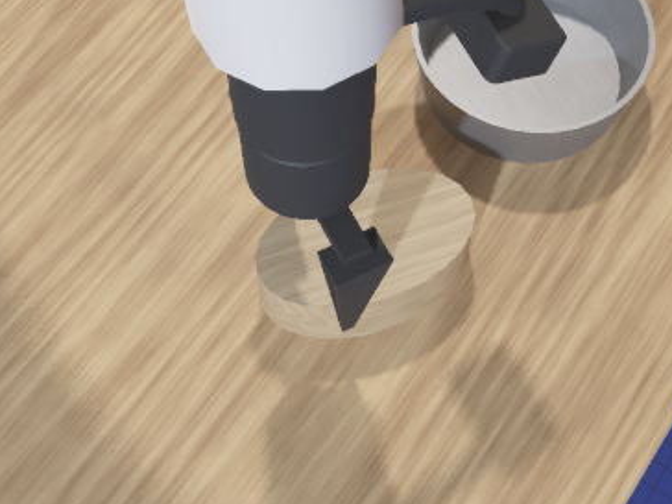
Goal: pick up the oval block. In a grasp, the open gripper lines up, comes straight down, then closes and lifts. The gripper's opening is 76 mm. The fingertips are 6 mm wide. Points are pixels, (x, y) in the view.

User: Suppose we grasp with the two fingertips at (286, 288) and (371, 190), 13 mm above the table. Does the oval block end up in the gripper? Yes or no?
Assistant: No
